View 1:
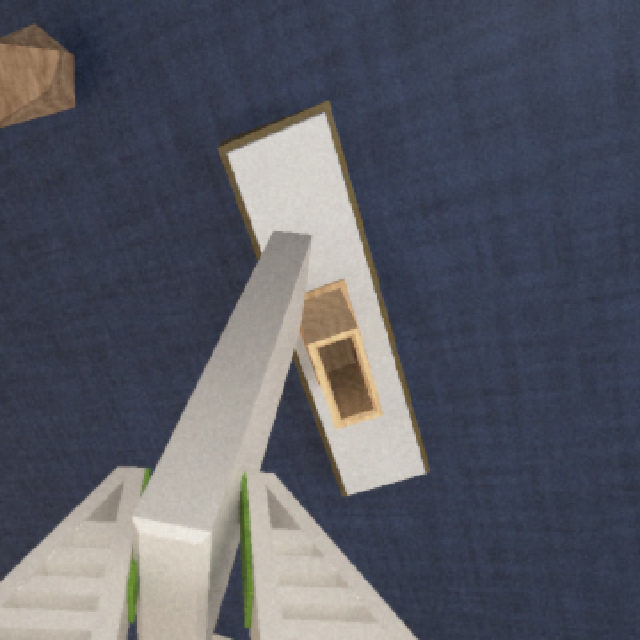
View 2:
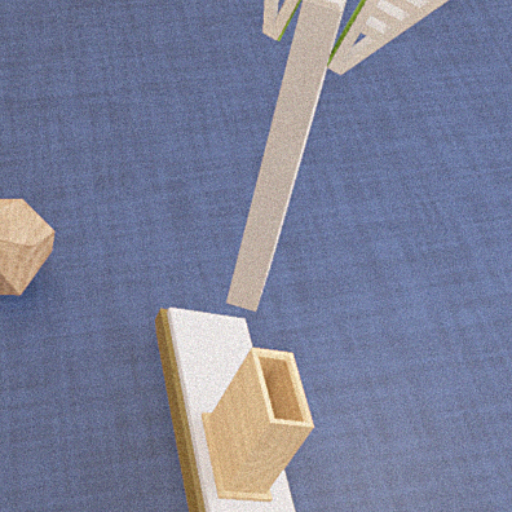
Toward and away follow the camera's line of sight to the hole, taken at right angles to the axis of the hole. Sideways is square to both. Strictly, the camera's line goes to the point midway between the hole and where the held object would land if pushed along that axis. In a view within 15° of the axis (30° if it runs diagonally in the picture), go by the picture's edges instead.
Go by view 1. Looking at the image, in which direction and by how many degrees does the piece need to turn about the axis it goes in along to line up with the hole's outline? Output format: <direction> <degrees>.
counterclockwise 24
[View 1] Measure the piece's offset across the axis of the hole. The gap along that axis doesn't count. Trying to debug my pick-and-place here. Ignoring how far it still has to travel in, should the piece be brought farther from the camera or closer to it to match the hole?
Farther
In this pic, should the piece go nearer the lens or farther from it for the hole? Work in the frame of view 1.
Farther
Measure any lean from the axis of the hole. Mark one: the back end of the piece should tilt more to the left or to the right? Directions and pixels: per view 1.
right
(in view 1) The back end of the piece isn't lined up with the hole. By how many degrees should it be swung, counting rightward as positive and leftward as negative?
+13°
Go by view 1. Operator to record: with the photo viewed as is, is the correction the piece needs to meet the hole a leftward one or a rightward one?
Rightward
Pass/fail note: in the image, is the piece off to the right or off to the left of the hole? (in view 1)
Off to the left
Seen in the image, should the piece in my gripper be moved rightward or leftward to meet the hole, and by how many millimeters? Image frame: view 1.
Rightward, 7.3 mm
